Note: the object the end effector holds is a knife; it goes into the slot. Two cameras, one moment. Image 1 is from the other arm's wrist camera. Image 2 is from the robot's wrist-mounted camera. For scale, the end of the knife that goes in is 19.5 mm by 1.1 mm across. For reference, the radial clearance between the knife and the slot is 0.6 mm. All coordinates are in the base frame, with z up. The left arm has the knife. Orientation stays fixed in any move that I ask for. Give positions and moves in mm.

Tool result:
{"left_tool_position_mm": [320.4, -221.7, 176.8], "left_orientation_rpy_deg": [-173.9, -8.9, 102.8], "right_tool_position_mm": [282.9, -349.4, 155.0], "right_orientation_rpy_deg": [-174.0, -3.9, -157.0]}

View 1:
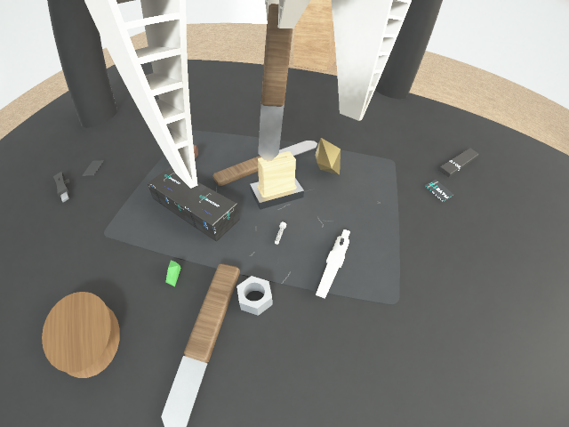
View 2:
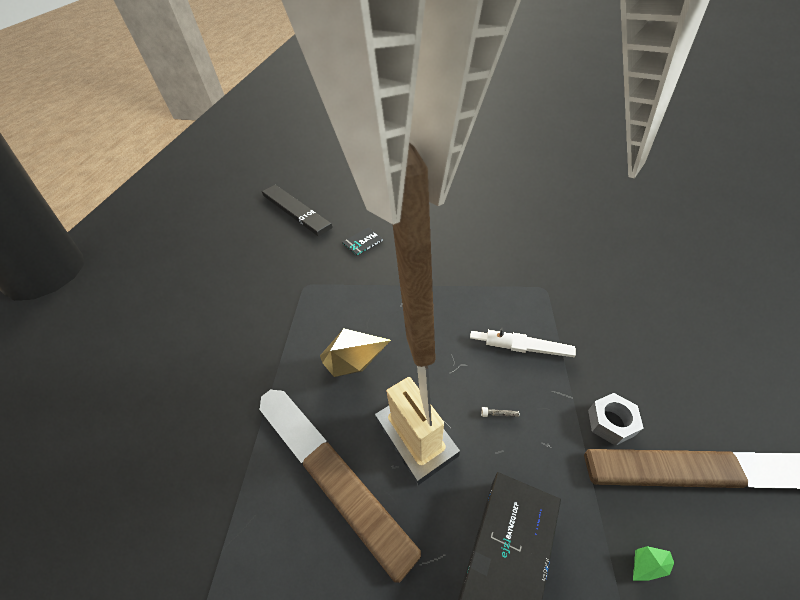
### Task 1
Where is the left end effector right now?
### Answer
[320.4, -221.7, 176.8]

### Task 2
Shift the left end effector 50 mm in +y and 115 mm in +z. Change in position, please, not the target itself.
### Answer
[0.0, 50.0, 115.0]
